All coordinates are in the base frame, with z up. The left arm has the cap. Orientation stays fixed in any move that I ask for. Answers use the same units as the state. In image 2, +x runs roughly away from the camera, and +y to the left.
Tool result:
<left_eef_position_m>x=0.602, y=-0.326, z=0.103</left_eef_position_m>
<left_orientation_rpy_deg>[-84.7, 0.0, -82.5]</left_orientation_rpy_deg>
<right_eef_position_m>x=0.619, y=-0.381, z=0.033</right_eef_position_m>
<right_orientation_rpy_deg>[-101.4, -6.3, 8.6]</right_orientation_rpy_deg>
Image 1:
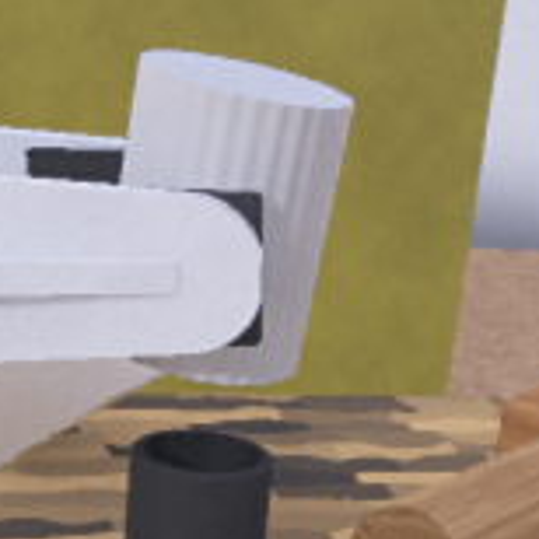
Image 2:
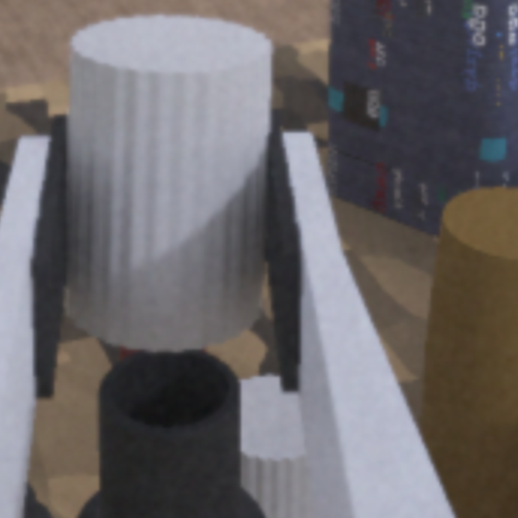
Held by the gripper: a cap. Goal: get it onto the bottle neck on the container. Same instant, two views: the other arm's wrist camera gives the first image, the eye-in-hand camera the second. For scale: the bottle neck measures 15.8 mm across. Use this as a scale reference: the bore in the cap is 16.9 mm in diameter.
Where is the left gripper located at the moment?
x=0.602, y=-0.326, z=0.103
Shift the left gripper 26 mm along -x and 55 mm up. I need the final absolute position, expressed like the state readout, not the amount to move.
x=0.576, y=-0.326, z=0.158
